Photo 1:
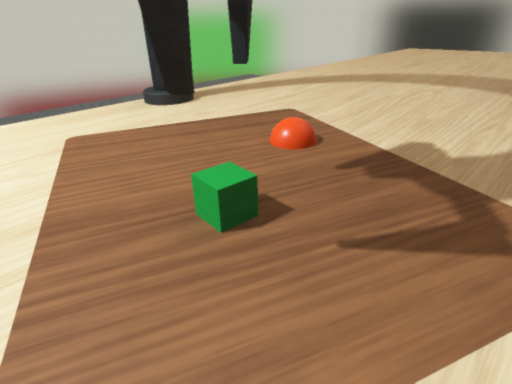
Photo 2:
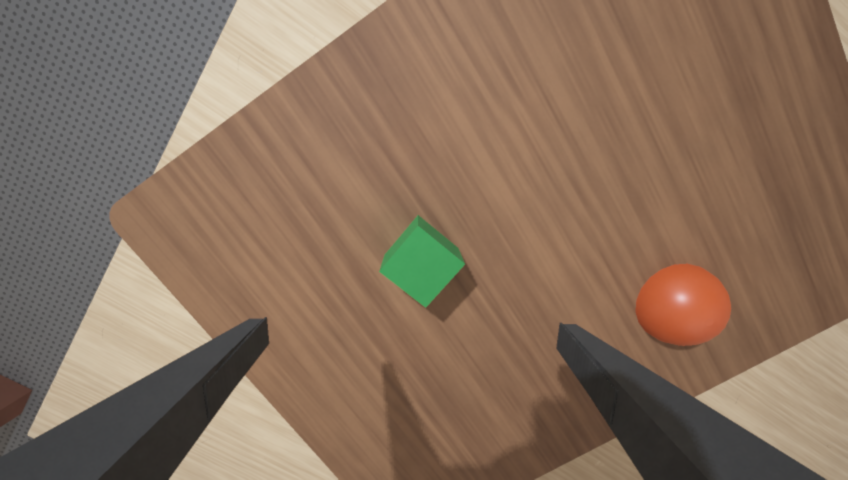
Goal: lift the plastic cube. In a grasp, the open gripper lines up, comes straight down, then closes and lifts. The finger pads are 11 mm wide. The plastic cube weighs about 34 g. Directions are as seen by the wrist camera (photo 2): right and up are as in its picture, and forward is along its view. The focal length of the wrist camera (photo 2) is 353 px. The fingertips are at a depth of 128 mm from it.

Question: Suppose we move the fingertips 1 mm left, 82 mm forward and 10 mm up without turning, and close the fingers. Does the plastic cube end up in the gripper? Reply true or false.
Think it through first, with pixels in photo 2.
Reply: Open fingertips: (327, 278) and (504, 282)
Their height above the table: 19 mm
Way in: clear.
The fingers overlap it by 14 mm from their tips.
They meet a corner or a slope.
That's too steep for friction to hold.
Answer: false

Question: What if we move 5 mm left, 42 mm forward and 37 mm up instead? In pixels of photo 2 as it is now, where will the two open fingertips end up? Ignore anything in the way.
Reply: (297, 230) and (514, 235)

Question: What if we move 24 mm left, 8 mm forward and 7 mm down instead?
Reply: (215, 344) and (489, 348)

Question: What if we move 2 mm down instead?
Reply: (268, 337) and (557, 342)

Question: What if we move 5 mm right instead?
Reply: (282, 330) and (571, 335)
